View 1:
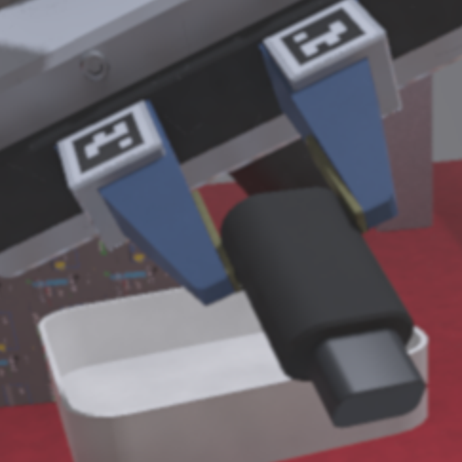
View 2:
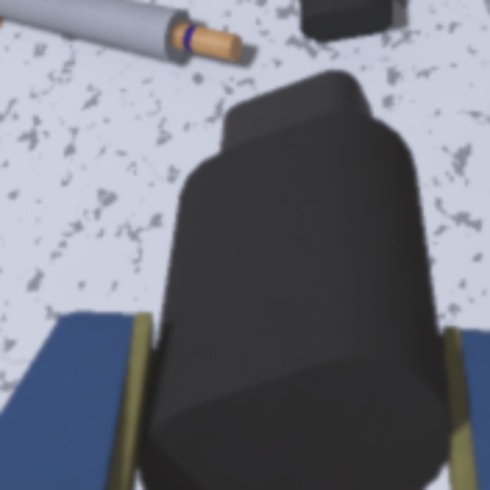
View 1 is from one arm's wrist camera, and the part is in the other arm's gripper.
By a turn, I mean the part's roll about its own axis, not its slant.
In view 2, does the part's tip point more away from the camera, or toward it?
Away
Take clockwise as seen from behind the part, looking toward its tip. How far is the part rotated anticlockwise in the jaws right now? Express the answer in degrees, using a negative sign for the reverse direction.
25
